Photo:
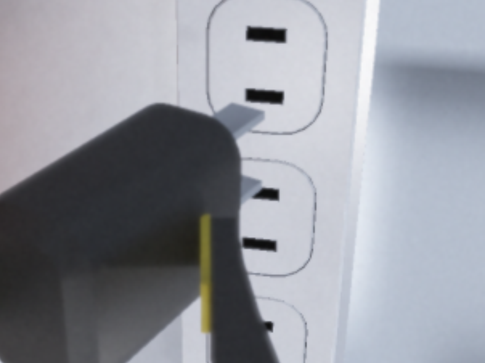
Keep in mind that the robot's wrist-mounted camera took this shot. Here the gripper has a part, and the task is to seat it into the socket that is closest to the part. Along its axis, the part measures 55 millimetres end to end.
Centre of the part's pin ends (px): [248, 145]
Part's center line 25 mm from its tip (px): [161, 209]
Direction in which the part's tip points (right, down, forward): [0.54, -0.44, 0.71]
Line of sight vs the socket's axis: 23°
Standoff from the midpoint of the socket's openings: 32.0 mm
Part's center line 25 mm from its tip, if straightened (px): [220, 222]
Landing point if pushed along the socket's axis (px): [274, 71]

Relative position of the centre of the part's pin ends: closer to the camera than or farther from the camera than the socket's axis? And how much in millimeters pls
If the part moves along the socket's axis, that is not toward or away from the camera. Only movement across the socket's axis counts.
0.3 mm farther

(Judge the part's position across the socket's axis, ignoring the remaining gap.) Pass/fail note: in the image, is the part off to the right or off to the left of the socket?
Off to the right

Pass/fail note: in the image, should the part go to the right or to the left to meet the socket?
To the left

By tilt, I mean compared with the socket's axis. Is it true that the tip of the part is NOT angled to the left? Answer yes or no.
yes

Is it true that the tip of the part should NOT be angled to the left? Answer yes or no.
no
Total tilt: 21°
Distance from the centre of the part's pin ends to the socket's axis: 2.1 mm
